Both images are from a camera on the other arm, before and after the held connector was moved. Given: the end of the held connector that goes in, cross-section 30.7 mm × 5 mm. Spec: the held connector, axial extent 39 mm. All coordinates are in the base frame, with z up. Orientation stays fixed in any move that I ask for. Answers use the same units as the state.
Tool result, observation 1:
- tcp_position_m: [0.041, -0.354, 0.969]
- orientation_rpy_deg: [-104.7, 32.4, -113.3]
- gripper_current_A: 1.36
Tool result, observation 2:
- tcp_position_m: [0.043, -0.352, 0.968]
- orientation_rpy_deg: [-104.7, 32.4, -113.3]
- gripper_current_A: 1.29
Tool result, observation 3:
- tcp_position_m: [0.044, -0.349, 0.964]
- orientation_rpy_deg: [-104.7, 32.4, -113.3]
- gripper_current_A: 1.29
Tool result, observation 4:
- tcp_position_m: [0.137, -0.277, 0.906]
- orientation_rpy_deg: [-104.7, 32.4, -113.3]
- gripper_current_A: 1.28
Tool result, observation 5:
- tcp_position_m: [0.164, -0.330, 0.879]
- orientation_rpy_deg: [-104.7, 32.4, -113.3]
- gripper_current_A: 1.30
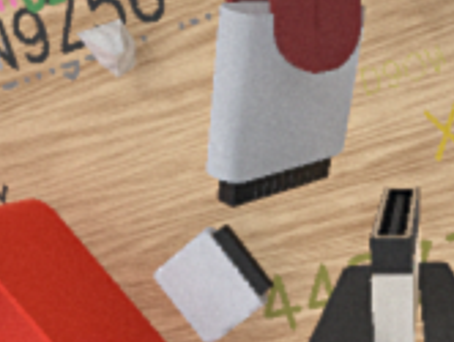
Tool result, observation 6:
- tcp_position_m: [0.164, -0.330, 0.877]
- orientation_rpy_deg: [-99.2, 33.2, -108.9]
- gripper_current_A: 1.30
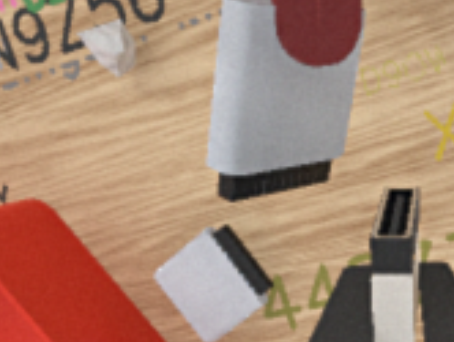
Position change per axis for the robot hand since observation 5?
[0.000, 0.000, -0.002]
